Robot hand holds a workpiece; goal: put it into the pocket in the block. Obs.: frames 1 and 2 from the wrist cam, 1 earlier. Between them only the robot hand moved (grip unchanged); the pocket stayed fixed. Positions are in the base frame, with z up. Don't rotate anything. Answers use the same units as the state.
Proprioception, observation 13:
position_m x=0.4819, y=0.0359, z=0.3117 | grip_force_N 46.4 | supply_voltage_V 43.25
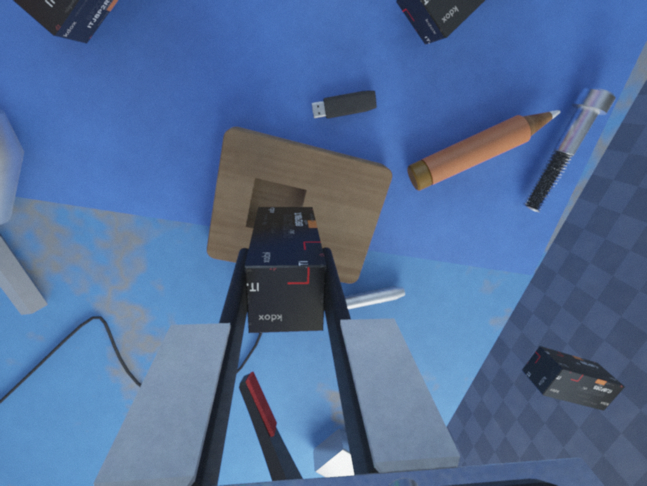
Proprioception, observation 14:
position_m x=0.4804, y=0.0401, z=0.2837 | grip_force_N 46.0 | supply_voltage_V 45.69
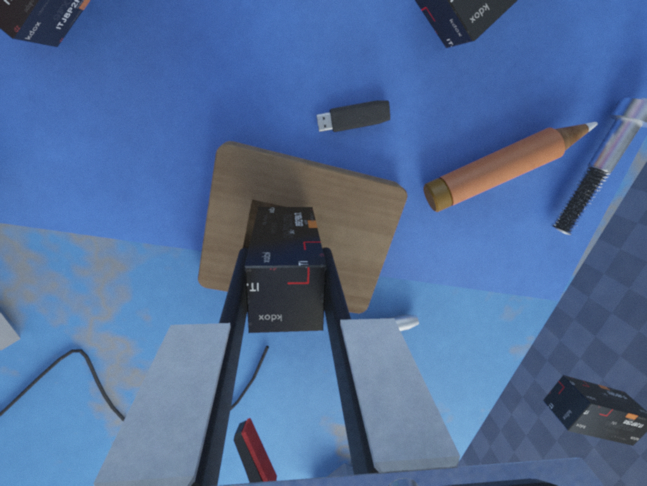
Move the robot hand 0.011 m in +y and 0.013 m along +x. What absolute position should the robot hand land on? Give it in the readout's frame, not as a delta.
x=0.4934, y=0.0511, z=0.2837
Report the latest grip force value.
46.0 N
